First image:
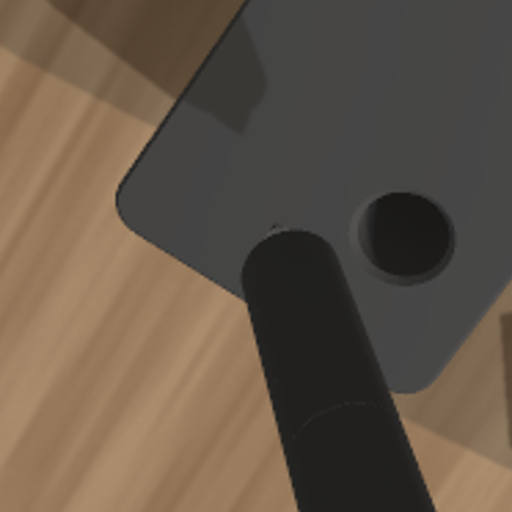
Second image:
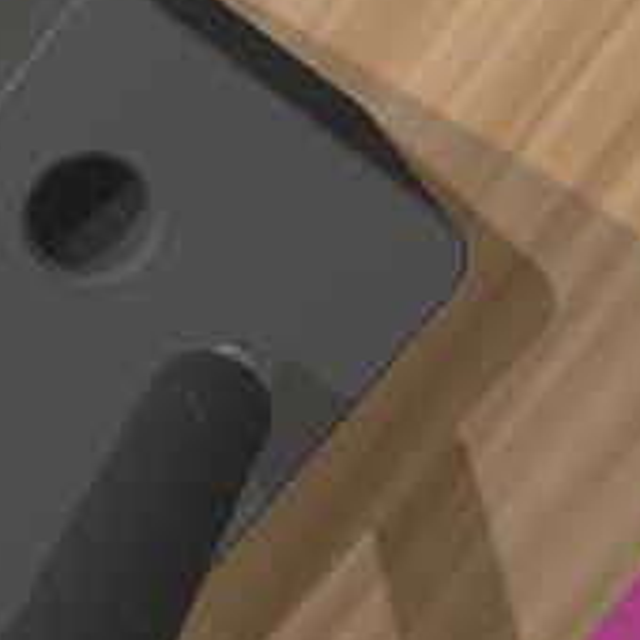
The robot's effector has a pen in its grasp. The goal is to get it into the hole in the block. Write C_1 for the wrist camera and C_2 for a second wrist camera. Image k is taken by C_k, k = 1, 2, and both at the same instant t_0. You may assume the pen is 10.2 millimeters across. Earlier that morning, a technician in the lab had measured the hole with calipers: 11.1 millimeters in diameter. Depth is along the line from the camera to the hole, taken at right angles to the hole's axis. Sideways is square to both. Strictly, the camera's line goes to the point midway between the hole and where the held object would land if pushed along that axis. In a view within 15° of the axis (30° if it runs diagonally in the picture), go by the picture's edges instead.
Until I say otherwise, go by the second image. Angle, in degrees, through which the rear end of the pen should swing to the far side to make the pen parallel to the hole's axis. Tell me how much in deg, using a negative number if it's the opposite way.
9

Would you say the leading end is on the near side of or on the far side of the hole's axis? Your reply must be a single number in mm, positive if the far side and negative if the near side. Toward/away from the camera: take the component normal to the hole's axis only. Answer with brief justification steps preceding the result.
The second image: leading end at (240, 346), hole at (93, 219)
The first image: leading end at (276, 228), hole at (402, 237)
Let g be the gap along the axis, d the offset away from the second image's camera, and s the offset to the right in the second image
s ≈ 7.7 mm
In the second image it looks 14.2 mm out along the axis: 0.36 g + 0.93 d - 0.05 s = 14.2
In the first image it looks 4.9 mm out along the axis: 0.43 g - 0.57 d + 0.7 s = 4.9
Solving: g = 13.0 mm, d = 10.7 mm
Final answer: 10.7

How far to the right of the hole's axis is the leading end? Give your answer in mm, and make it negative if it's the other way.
7.7
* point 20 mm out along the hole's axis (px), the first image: (366, 309)
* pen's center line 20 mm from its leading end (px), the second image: (191, 442)
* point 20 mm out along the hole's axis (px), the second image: (123, 304)
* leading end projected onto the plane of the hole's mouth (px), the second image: (214, 289)
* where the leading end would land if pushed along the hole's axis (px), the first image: (304, 186)
